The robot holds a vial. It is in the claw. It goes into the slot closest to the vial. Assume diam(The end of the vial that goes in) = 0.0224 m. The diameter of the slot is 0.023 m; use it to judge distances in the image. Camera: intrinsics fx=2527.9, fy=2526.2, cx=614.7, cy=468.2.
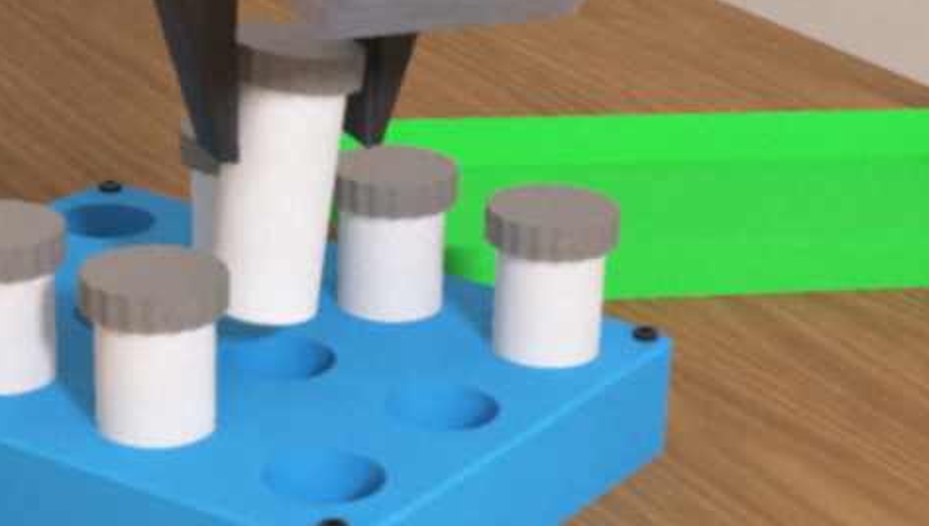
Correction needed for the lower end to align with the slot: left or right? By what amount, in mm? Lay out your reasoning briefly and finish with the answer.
Lower end at (260, 308), slot at (280, 358)
Gap along the axis ≈ 10.9 mm
Pushed straight in, it lands at (260, 357)
Its miss has a component of 20.0 px left
Scale that way ≈ 4.94 px/mm
Offset = 20.0 / 4.94 = 4.0 mm
=> Right, 4.0 mm

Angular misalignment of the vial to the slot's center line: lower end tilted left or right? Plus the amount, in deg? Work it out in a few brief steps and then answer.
Lower end at (260, 308)
50 mm back along its center line: (291, 68)
If it were straight, that would be at (260, 69)
The difference has a component of 30.5 px right
At about 5.19 px/mm, that's 30.5 / 5.19 = 5.9 mm
Its top leans asin(5.9 / 50) = 7° that way, so its lower end points left
=> Left, 7 degrees
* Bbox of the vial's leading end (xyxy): [210, 290, 309, 326]
